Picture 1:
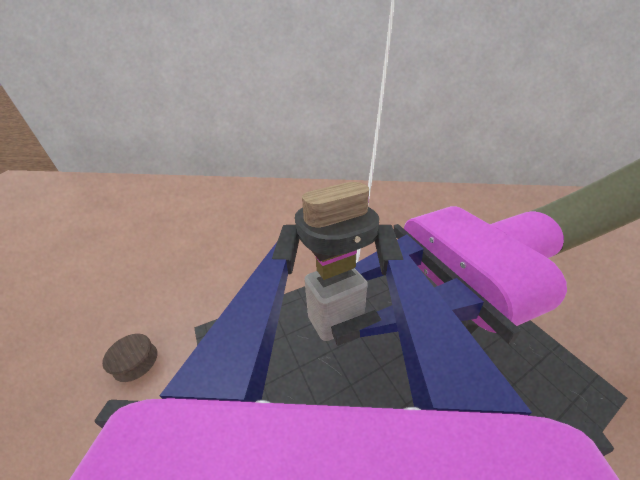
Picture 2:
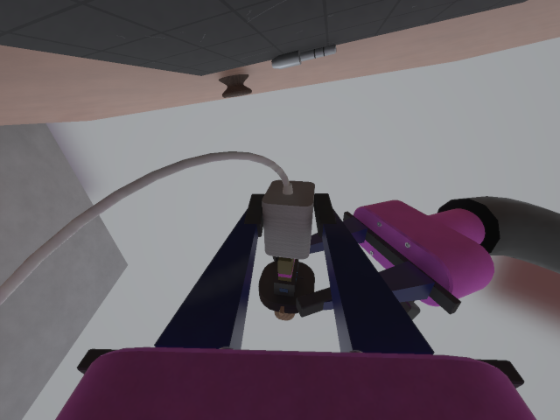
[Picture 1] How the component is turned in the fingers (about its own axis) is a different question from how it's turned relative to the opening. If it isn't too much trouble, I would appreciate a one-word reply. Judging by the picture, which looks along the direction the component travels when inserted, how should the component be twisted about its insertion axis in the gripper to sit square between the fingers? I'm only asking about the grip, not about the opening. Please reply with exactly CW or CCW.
CW
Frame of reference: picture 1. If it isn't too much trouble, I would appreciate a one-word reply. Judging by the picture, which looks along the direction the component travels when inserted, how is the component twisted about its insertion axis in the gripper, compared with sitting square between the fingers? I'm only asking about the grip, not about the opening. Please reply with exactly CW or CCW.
CCW
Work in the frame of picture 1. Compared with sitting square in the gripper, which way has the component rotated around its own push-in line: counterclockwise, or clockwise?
It has rotated counterclockwise, by 30 degrees.
